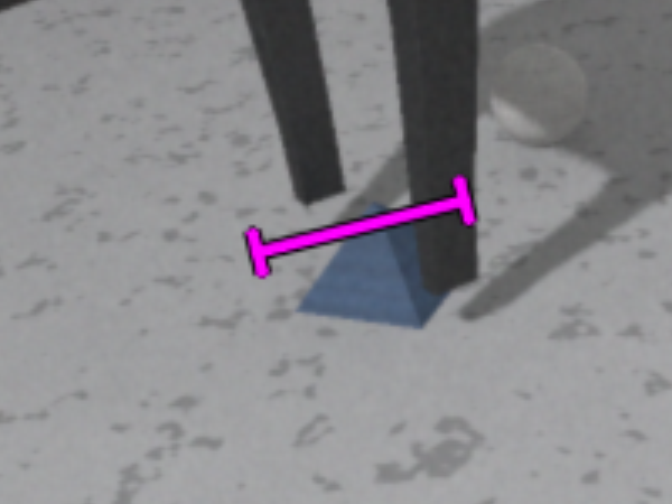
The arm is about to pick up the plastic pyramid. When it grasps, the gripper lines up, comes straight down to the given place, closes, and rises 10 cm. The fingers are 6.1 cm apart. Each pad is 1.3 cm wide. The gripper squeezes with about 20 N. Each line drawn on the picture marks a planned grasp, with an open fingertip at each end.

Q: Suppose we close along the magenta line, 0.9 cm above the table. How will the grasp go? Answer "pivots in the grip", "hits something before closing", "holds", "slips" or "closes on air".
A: slips
